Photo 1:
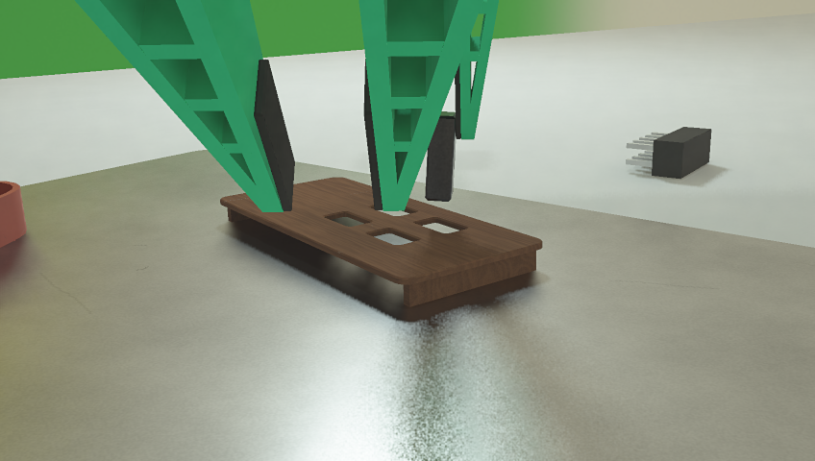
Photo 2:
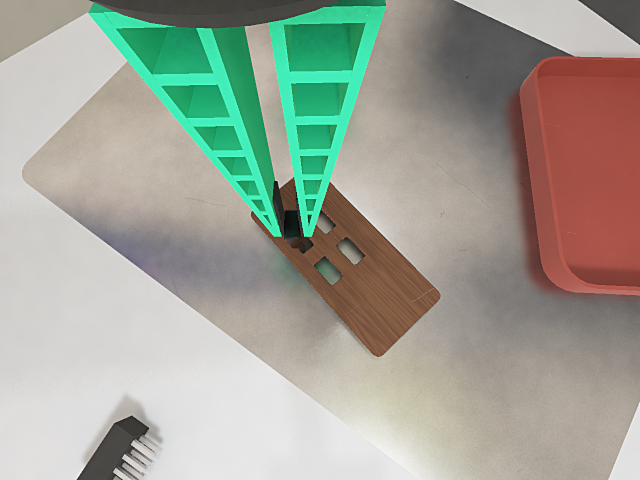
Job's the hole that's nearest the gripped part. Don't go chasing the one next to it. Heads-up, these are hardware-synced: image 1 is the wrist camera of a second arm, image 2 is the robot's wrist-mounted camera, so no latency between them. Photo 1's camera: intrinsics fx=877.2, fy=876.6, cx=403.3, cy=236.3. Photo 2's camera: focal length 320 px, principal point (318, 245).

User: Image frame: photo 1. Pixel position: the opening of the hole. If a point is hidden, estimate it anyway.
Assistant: (440, 224)

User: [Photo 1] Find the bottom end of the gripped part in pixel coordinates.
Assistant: (439, 197)

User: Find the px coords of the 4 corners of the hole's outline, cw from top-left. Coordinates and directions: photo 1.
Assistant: (412, 222), (435, 216), (468, 227), (445, 233)

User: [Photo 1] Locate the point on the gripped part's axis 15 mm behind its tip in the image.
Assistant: (441, 154)

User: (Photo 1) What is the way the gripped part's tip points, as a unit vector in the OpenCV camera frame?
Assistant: [-0.04, 0.97, 0.23]

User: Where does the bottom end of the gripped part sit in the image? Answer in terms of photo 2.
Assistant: (299, 235)

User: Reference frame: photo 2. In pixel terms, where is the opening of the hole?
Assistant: (299, 239)

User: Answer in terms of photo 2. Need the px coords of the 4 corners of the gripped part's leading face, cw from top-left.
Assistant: (293, 223), (304, 223), (304, 246), (293, 247)

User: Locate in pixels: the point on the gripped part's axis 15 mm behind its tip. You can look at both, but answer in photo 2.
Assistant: (295, 229)

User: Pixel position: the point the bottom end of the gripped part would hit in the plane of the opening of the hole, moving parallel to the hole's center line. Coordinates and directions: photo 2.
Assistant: (300, 239)

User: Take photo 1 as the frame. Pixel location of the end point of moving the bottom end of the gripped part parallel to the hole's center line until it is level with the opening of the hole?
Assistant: (439, 224)

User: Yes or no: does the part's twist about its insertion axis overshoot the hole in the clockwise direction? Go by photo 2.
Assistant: Yes

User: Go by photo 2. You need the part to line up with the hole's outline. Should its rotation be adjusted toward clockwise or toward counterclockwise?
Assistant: It should be adjusted toward counterclockwise.

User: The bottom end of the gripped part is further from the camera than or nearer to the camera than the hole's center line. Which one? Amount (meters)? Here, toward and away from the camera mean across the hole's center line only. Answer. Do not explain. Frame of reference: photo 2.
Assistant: 0.000 m

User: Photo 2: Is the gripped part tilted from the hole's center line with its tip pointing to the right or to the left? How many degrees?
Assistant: 4° right
